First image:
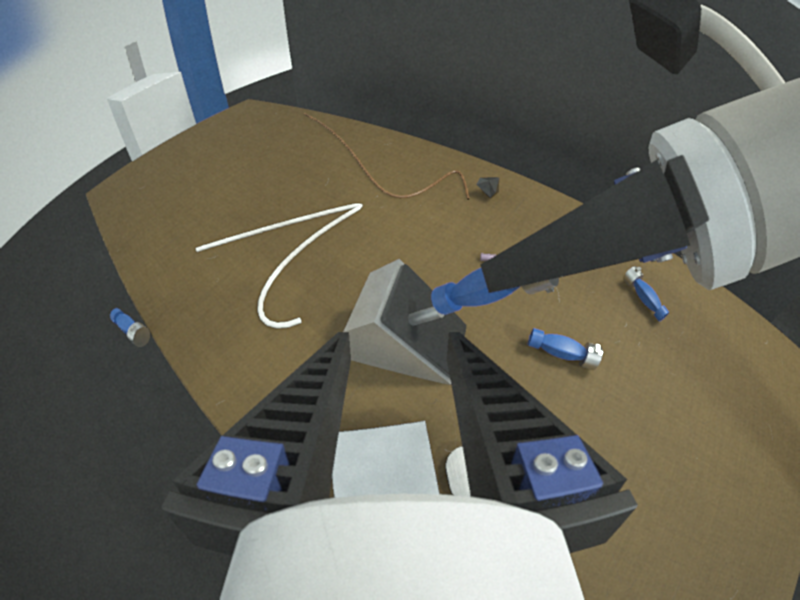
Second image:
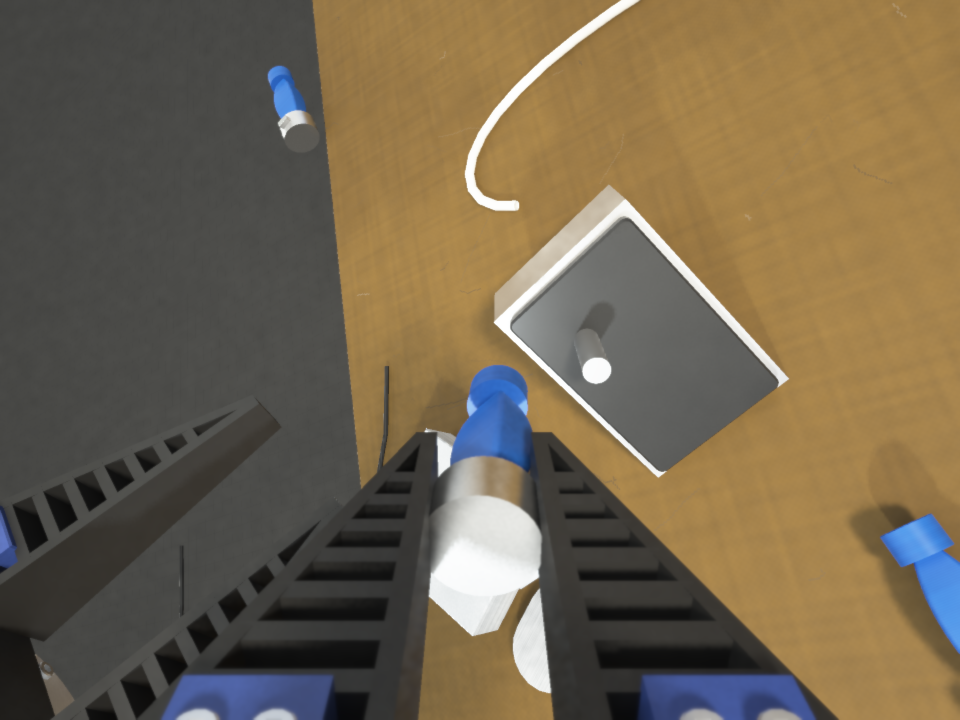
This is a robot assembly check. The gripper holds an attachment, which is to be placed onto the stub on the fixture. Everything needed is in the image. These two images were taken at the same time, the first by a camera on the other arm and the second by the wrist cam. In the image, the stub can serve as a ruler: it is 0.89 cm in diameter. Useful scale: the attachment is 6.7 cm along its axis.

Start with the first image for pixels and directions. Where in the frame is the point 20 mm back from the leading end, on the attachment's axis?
(469, 291)

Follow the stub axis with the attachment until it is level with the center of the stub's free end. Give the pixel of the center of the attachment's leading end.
(410, 311)

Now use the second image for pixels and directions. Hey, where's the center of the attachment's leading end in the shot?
(498, 390)

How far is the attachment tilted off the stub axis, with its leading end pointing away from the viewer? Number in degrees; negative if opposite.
1

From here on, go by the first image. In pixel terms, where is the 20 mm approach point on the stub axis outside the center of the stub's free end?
(464, 303)

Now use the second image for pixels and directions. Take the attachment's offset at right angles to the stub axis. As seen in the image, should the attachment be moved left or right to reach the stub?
Right

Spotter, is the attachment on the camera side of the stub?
Yes

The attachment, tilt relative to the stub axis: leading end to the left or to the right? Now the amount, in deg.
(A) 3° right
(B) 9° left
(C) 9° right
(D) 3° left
A

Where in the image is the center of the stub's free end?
(596, 370)

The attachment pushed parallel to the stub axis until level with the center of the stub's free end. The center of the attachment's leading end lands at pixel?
(498, 357)

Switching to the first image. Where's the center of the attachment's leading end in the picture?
(440, 301)

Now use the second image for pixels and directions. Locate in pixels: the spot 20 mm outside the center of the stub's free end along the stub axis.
(606, 399)

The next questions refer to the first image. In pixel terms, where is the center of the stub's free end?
(440, 310)

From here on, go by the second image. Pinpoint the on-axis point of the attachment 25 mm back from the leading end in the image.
(494, 434)

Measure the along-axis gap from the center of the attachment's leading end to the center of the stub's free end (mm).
24.0
